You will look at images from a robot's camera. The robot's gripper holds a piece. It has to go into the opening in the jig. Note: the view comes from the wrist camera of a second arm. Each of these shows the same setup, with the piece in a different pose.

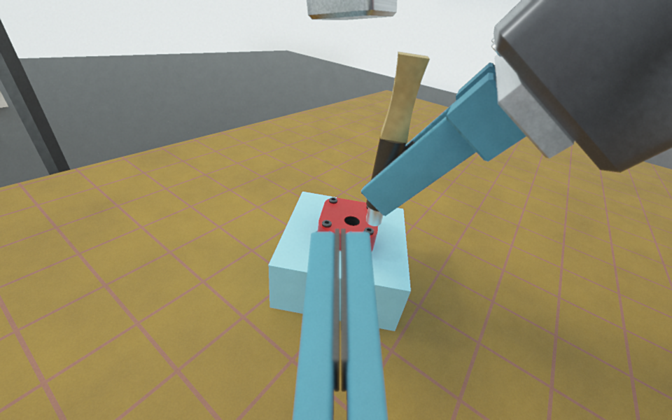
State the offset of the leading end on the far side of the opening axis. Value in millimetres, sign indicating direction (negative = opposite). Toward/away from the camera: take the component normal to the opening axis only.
-11
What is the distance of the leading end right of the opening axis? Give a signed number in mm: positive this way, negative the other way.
12
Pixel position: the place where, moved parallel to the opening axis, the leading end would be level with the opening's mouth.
(370, 236)

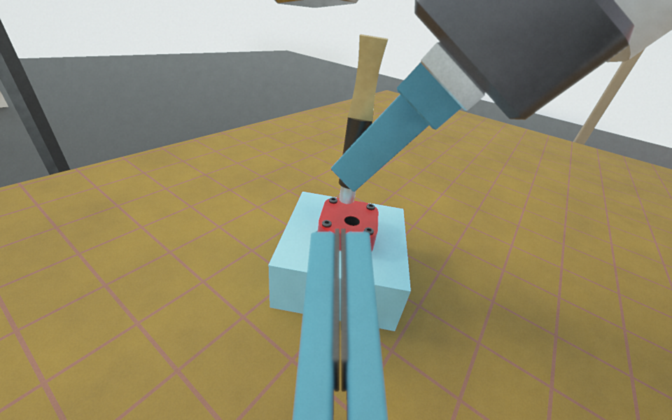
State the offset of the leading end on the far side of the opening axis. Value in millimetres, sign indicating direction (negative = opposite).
0
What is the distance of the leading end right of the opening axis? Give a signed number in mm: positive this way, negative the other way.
-5
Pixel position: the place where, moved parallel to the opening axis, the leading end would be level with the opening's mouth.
(343, 219)

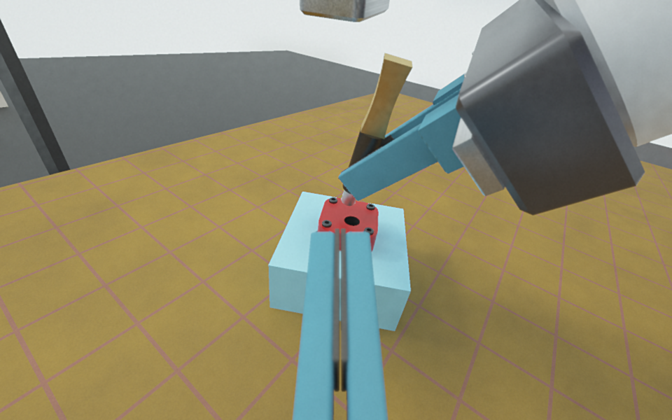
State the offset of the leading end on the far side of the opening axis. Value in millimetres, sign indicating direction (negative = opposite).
6
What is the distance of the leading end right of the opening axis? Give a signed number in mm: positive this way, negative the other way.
-4
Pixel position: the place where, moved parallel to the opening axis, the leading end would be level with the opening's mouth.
(345, 214)

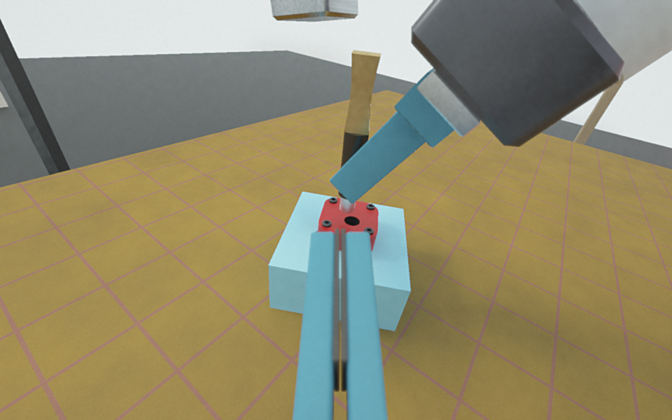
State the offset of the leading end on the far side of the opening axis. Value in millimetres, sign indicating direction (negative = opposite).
-1
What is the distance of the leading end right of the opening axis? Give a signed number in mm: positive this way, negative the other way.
-4
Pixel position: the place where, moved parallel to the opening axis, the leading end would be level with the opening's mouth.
(345, 220)

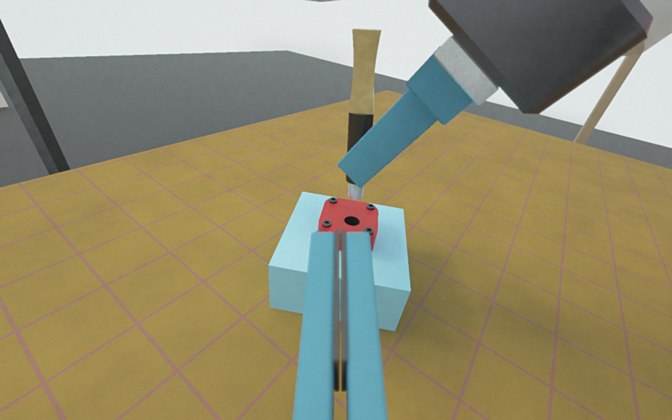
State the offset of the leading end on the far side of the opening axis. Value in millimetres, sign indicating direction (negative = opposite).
2
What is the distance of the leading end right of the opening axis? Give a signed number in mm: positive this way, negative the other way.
-1
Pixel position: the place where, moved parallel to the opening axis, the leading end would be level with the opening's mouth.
(351, 218)

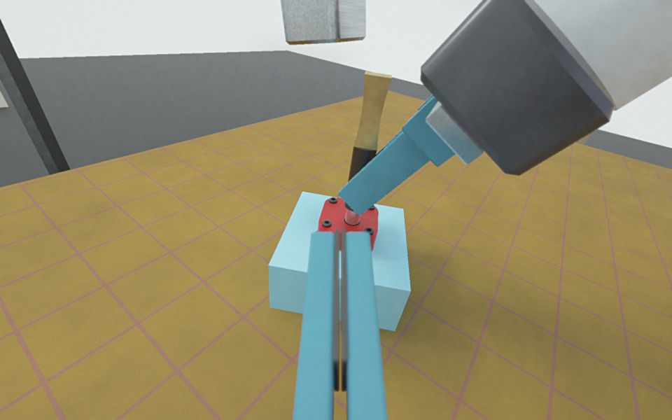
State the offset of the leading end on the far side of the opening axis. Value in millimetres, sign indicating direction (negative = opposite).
0
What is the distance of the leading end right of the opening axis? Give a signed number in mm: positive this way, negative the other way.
0
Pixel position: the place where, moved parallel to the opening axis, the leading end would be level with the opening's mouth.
(352, 220)

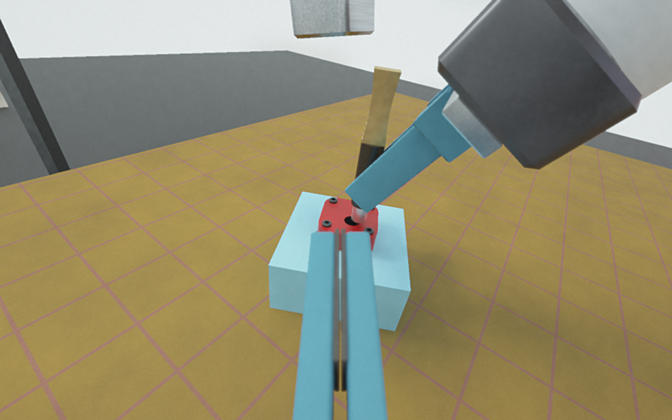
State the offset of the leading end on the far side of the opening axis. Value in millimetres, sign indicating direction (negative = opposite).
-1
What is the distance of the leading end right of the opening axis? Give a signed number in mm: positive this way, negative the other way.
4
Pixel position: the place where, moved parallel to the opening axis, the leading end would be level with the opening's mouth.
(357, 222)
